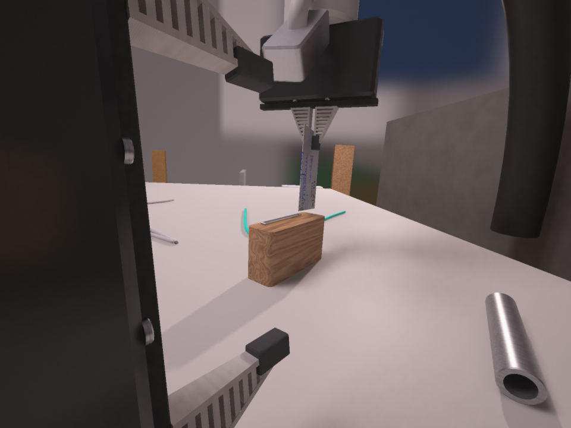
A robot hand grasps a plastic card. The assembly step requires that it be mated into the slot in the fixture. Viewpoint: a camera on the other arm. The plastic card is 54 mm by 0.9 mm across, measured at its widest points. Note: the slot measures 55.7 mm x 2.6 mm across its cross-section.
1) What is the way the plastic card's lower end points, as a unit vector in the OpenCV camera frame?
[-0.06, 0.99, 0.11]
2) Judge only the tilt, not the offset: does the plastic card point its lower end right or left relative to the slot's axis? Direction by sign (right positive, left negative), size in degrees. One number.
0
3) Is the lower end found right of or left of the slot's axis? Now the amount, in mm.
right, 25 mm
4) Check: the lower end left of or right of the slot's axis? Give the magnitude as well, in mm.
right, 25 mm
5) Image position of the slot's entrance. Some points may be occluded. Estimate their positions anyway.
x=283, y=217
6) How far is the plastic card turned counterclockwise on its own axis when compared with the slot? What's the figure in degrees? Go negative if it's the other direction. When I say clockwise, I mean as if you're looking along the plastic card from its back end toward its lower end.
13
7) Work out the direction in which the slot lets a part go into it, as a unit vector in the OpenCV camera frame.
[-0.05, 0.98, 0.21]
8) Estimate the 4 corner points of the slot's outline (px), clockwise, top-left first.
x=263, y=222, x=297, y=213, x=299, y=214, x=265, y=222
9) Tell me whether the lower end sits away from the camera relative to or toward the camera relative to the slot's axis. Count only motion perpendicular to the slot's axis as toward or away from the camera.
away
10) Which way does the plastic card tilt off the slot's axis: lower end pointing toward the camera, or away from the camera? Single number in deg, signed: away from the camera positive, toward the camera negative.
-6
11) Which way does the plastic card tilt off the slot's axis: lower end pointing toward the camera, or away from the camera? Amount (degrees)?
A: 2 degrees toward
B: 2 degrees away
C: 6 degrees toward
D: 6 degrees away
C
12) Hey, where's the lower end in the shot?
x=307, y=209
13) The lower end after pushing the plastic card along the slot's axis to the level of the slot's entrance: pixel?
x=306, y=212
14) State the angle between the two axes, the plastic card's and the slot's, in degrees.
6 degrees
